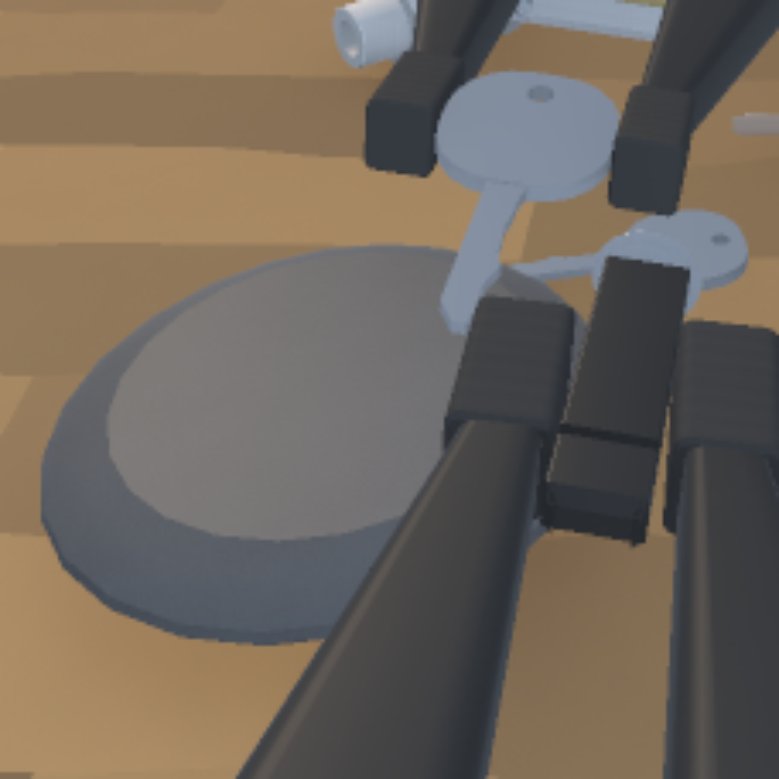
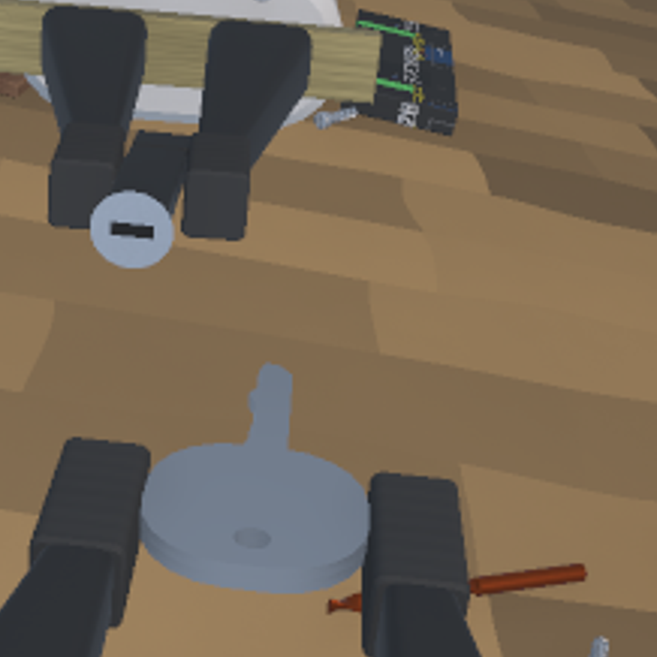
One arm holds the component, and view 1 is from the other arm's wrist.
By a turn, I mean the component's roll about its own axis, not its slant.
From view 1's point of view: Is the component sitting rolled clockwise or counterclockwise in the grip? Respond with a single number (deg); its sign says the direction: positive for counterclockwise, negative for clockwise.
0

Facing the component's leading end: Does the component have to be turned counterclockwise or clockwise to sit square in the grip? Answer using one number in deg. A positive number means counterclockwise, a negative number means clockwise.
0

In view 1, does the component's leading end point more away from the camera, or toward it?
Toward

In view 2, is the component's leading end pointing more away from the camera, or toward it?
Away
